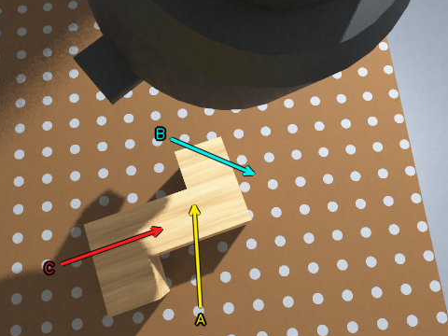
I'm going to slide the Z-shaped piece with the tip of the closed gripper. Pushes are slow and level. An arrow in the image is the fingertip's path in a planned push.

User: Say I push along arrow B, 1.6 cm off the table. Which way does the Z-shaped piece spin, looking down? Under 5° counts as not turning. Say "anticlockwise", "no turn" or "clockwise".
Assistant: clockwise

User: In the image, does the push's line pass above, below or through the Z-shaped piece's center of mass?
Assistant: Above it

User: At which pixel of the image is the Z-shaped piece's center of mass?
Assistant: (172, 224)

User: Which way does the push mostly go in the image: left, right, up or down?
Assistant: right

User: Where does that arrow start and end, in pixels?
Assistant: From (171, 139) to (252, 173)
